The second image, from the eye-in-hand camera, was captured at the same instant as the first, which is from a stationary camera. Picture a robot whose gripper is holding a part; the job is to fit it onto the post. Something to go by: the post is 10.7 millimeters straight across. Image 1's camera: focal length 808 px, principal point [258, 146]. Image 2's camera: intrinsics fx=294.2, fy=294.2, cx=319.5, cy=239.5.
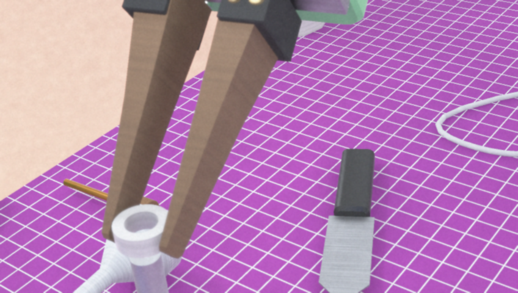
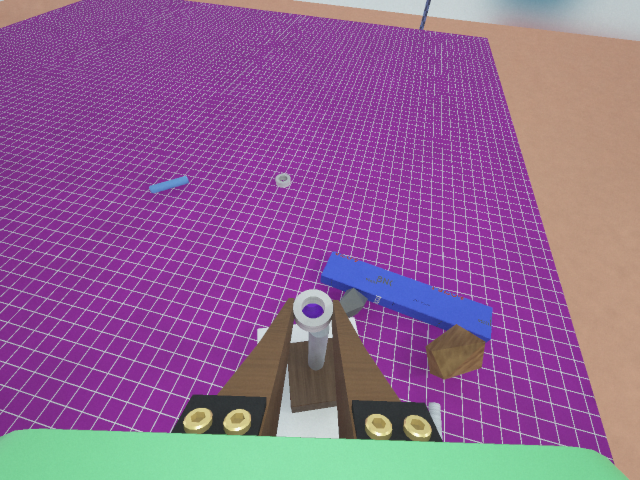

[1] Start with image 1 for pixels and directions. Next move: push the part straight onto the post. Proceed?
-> Not yet. Move the part 1.0 mm left and 4.4 mm to the far side. Then guide it straight on.
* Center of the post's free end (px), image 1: [145, 255]
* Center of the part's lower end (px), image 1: [144, 239]
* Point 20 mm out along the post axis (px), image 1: [135, 208]
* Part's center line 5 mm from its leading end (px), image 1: [142, 227]
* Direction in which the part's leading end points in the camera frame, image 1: [0.09, 0.84, 0.54]
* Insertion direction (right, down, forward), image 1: [0.09, 0.84, 0.54]
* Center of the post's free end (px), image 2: [319, 327]
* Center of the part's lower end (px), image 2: [312, 313]
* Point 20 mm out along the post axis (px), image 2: [320, 310]
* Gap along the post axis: 9.8 mm
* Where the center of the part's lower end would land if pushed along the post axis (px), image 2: [312, 321]
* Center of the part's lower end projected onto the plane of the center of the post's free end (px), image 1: [149, 262]
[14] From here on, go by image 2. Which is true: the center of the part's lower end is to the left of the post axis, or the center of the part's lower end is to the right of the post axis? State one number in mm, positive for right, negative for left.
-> -3.5
